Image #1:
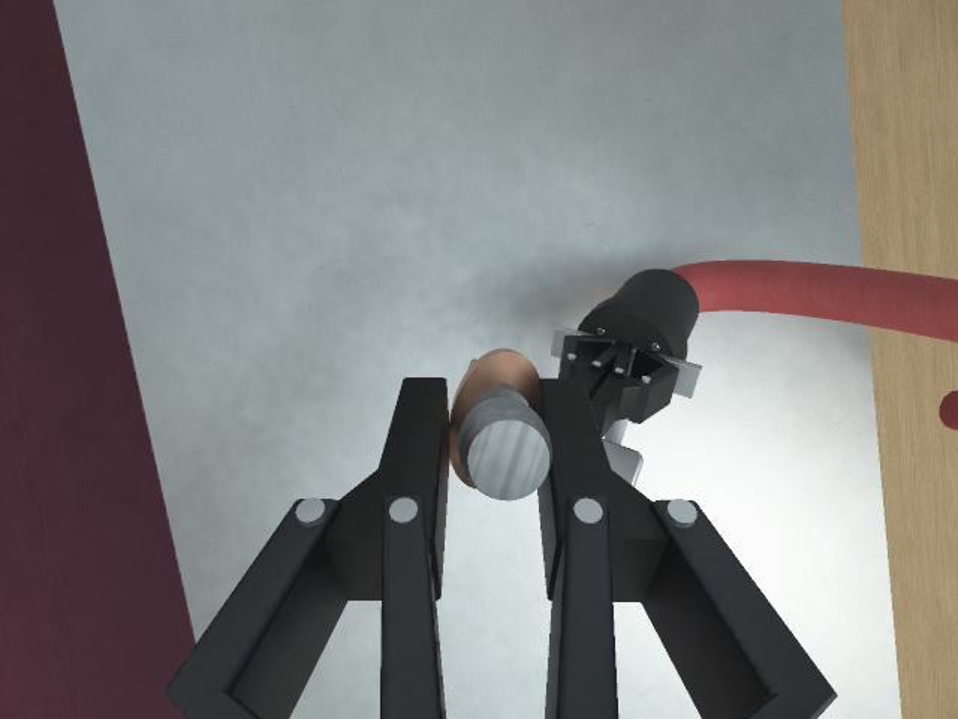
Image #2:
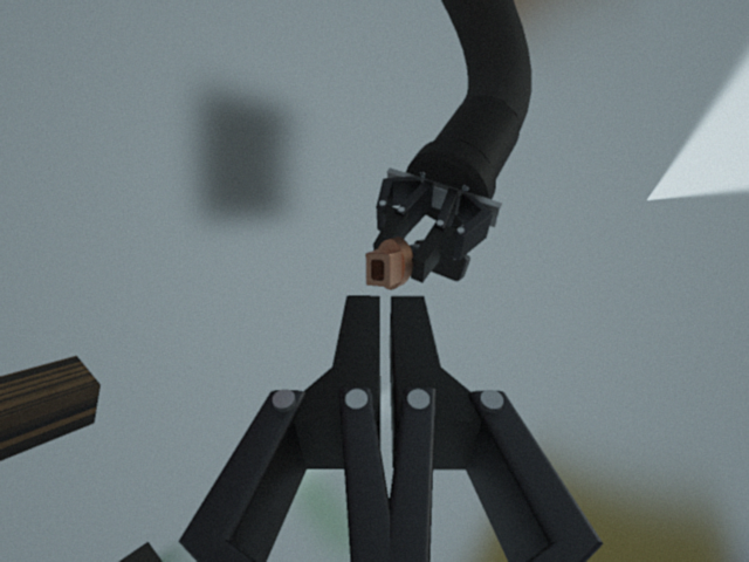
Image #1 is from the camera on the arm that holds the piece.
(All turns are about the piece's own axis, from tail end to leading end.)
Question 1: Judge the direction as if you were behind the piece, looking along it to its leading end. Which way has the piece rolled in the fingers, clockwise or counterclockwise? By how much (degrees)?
Clockwise, 17°

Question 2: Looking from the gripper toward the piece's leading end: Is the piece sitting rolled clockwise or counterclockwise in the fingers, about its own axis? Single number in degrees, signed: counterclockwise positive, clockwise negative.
-17

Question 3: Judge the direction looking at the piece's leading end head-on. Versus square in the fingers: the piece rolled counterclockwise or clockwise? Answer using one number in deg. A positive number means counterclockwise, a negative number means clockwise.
17

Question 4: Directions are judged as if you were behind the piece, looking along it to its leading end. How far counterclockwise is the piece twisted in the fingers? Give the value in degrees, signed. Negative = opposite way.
-17
